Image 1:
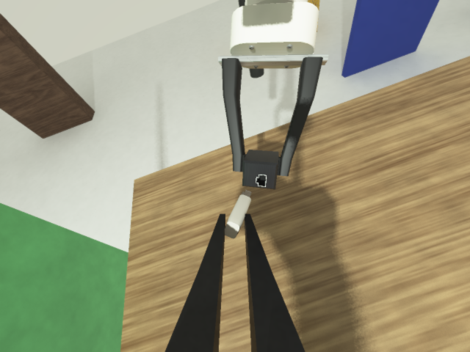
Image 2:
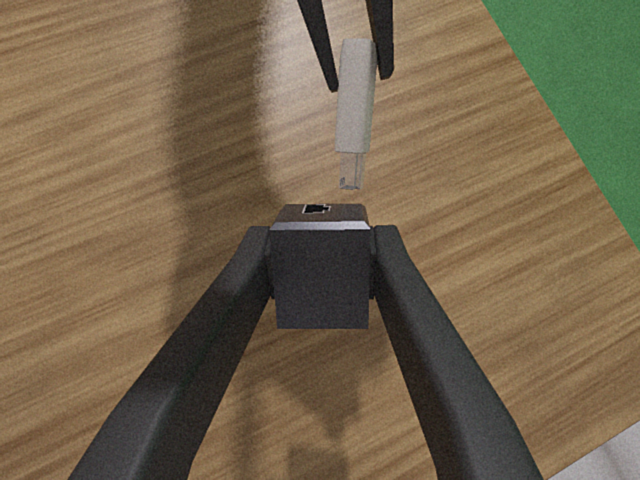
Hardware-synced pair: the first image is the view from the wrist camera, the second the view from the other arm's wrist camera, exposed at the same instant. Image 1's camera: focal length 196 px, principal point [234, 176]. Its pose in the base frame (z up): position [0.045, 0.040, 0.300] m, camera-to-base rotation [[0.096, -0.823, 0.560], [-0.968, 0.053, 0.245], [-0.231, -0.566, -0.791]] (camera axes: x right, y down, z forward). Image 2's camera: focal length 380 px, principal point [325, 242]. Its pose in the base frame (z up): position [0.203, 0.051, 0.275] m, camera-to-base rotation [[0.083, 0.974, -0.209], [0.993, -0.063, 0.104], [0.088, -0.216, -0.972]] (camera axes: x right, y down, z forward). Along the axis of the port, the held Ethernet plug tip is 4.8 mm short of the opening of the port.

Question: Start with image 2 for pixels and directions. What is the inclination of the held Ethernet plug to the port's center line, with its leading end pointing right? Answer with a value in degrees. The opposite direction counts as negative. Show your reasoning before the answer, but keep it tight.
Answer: Leading end at [349, 187]
50 mm back along its center line: [359, 60]
If it were straight, that would be at [349, 59]
The difference has a component of 10.0 px right
At about 2.57 px/mm, that's 10.0 / 2.57 = 3.9 mm
Its tail end leans asin(3.9 / 50) = 4° that way, so its leading end points left
=> -4
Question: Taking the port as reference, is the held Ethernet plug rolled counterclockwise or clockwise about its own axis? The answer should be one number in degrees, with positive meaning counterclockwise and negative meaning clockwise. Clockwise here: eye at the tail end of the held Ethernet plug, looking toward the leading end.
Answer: -16
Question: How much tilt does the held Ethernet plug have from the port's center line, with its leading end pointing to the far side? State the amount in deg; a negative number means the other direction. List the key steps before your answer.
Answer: If it were straight, the held Ethernet plug would be seen about 78° from end-on
It's seen about 81° from end-on
Its tail end leans 81 - 78 = 3° to the far side, so its leading end points to the near side
=> -3
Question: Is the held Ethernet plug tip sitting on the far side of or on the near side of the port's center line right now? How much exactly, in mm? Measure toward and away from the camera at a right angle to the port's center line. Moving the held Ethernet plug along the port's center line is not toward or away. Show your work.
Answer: Image 2: leading end at [349, 187], port at [314, 208]
Image 1: leading end at [247, 195], port at [262, 180]
Let g be the gap along the axis, d the offset away from image 2's camera, and s the offset to the right in image 2
s ≈ 14.8 mm
In image 2 it looks 8.6 mm out along the axis: 0.97 g + 0.26 d - 0.01 s = 8.6
In image 1 it looks 18.1 mm out along the axis: 0.42 g + 0.9 d + 0.12 s = 18.1
Solving: g = 4.8 mm, d = 15.9 mm
=> 15.9 mm to the far side
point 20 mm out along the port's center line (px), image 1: [260, 189]
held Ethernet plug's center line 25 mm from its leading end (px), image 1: [241, 208]
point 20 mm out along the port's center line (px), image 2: [312, 157]
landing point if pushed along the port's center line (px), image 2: [349, 198]
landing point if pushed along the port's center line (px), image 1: [247, 192]
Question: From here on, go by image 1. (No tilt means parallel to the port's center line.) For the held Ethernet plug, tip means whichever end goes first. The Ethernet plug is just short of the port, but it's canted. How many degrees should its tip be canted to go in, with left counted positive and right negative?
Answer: +4°
